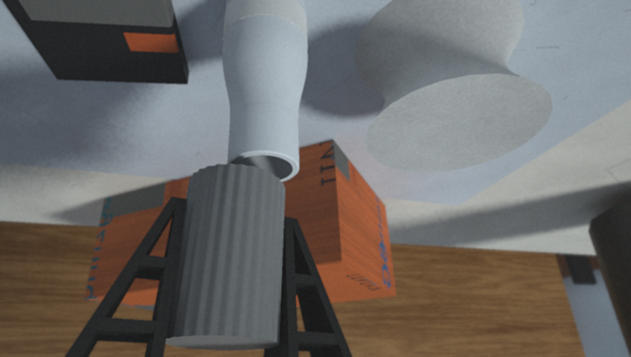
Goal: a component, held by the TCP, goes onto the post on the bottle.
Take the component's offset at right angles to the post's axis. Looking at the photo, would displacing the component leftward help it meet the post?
No
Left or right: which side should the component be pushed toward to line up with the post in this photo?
right
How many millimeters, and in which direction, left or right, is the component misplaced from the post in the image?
5.3 mm, left
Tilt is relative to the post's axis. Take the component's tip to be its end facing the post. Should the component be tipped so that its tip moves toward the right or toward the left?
Its tip should move toward the left.
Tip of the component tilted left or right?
Right
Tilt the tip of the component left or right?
Left
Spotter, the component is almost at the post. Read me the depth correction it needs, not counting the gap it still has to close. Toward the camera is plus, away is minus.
+2.2 mm
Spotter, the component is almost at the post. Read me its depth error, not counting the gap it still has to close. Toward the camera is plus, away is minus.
-2.2 mm
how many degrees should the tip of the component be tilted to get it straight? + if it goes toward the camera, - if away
+3°
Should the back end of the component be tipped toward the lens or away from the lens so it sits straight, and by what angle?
Away from the lens, 3°
